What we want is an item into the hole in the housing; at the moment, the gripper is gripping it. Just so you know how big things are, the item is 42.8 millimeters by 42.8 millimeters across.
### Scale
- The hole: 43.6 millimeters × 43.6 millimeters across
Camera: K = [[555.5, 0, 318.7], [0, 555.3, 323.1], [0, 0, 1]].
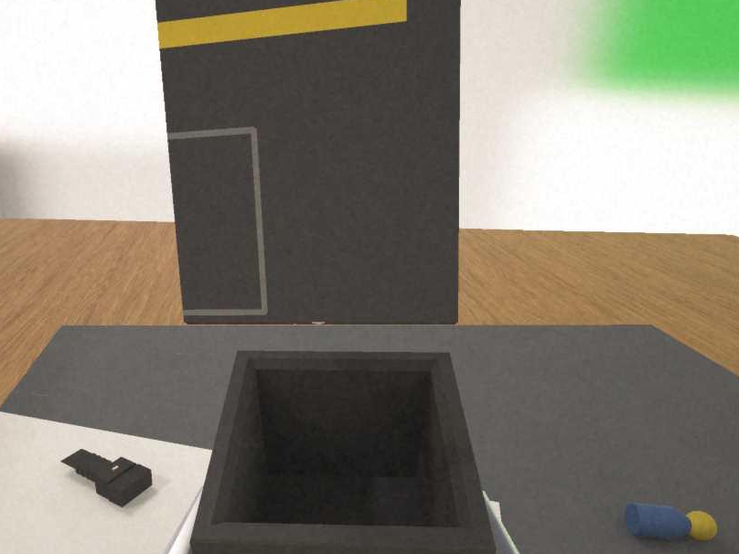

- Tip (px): [337, 302]
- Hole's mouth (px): [342, 430]
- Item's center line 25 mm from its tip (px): [333, 166]
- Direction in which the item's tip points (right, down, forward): [0.04, 0.98, 0.19]
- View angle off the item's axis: 81°
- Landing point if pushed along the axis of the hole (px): [337, 415]

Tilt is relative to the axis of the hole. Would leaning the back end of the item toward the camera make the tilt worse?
No

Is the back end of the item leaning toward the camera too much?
No

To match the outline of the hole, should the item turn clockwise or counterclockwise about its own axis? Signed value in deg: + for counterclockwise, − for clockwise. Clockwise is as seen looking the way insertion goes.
9

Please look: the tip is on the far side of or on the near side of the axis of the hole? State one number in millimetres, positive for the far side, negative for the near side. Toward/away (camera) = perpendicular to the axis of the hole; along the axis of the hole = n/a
4.4

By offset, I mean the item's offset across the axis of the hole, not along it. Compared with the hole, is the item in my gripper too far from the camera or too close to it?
It's too far from the camera.

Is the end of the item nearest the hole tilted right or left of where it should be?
right

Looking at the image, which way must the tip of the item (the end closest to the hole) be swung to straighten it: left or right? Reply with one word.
left
